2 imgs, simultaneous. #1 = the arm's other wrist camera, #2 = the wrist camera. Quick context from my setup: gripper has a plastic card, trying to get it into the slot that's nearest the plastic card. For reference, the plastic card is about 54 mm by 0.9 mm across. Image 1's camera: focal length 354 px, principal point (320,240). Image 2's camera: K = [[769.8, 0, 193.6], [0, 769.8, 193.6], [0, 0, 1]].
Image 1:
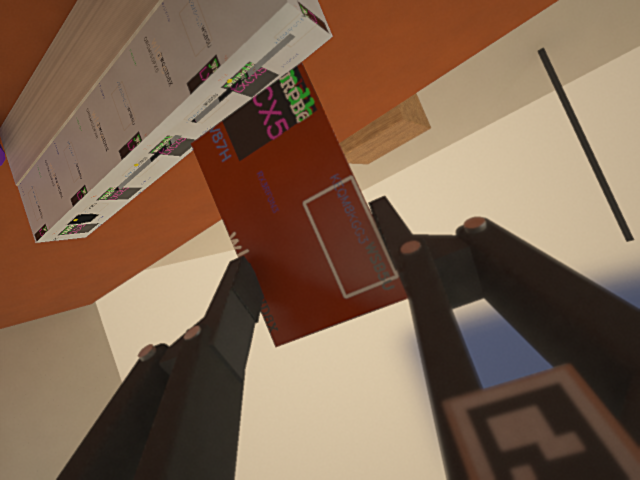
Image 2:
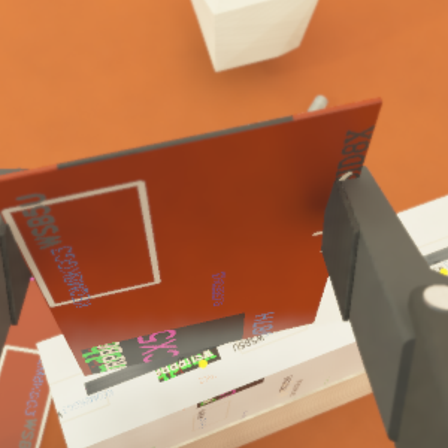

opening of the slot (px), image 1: (237,83)
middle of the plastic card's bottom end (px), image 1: (242,105)
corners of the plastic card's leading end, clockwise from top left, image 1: (192,141), (297,63), (299,64), (194,141)
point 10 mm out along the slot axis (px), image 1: (246,107)
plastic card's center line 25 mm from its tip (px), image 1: (268,166)
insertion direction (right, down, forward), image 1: [-0.36, -0.93, 0.08]
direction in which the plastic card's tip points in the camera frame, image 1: [-0.40, -0.91, 0.09]
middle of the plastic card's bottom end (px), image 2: (200,347)
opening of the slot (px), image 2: (196,347)
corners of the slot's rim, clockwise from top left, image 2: (83,383), (297,302), (303,314), (87,396)
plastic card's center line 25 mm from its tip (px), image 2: (198,307)
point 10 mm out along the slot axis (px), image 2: (197,333)
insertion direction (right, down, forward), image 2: [-0.02, 0.50, 0.87]
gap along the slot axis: 10.6 mm
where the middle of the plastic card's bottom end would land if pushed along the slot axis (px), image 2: (199,362)
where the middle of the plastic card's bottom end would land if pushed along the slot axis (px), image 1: (232,80)
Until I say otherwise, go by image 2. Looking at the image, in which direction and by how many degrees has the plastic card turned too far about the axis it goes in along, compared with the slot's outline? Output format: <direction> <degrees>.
clockwise 9
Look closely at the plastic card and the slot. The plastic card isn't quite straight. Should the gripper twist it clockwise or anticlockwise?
anticlockwise
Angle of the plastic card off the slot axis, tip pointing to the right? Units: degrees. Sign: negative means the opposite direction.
+2
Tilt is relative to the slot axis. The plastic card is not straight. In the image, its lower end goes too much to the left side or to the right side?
right
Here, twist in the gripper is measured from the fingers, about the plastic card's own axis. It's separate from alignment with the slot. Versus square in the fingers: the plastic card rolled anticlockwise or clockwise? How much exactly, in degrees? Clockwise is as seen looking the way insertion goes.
anticlockwise, 12°
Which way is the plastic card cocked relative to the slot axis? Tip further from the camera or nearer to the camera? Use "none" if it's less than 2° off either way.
none
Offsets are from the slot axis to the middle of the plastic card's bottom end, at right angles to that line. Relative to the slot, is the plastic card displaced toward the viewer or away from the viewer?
Toward the viewer
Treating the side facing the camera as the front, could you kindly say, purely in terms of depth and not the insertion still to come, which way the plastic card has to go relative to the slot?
Toward the back
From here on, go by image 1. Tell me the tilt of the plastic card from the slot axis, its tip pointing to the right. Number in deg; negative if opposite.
-2
